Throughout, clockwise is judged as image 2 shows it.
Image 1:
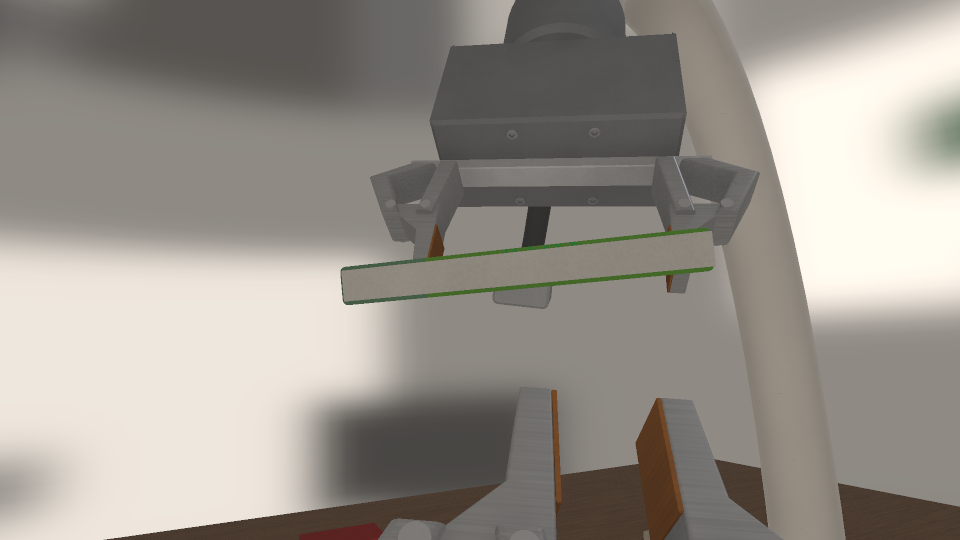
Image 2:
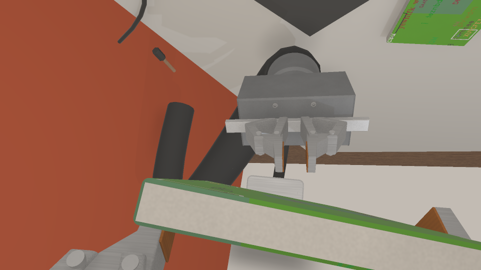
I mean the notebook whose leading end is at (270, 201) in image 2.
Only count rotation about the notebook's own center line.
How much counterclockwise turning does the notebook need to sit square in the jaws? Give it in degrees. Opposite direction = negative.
+7
